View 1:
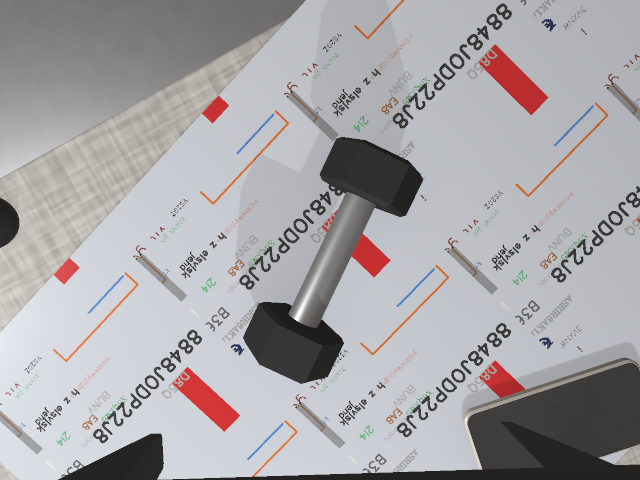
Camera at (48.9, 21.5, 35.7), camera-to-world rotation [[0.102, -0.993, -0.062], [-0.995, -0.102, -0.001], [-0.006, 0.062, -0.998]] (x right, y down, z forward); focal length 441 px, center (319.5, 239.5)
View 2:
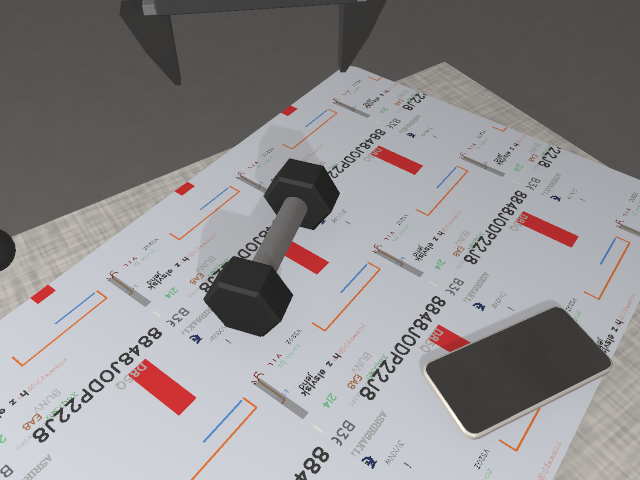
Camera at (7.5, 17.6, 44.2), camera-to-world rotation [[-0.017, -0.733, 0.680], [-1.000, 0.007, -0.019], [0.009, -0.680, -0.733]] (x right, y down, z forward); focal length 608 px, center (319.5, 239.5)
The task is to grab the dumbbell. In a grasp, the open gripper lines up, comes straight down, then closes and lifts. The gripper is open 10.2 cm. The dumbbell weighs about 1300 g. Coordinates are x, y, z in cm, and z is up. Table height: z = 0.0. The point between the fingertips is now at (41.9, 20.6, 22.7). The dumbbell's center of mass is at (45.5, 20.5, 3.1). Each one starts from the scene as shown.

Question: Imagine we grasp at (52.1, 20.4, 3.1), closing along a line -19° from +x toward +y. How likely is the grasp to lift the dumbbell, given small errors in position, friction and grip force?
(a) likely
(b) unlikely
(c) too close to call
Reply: c

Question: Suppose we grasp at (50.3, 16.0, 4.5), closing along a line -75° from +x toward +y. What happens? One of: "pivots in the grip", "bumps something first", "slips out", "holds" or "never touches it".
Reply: slips out
